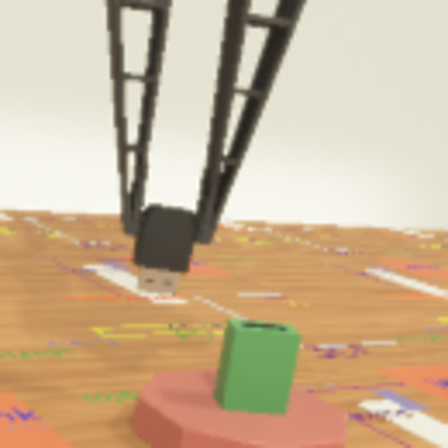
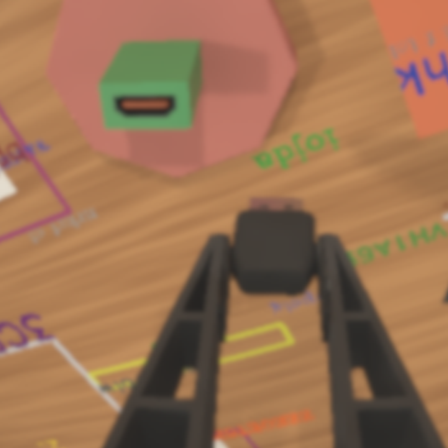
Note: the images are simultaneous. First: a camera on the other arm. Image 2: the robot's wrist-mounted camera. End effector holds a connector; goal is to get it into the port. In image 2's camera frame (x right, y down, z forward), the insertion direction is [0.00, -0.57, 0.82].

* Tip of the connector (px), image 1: (155, 292)
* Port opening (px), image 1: (263, 326)
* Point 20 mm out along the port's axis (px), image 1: (274, 267)
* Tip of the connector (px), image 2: (276, 203)
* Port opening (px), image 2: (144, 106)
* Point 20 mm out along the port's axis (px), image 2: (128, 147)
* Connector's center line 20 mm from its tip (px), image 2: (274, 252)
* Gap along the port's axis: 1.5 mm
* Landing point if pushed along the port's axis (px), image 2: (276, 200)
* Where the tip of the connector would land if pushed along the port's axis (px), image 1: (154, 296)
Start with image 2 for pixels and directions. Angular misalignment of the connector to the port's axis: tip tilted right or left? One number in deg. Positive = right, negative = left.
2.0
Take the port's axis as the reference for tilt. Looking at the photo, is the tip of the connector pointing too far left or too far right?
It's pointing too far right.
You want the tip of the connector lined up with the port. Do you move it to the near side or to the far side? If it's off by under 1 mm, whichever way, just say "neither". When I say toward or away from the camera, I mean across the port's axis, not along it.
Near side
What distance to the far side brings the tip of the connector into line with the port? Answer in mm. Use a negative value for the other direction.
-21.9
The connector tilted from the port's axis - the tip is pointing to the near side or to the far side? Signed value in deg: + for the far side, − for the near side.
-0.5
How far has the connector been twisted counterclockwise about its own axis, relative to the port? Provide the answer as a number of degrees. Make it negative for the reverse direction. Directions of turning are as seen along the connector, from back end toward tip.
0.0
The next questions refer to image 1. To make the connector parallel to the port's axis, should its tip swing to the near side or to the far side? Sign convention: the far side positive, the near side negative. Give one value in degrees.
0.6
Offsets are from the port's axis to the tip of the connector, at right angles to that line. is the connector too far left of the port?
yes
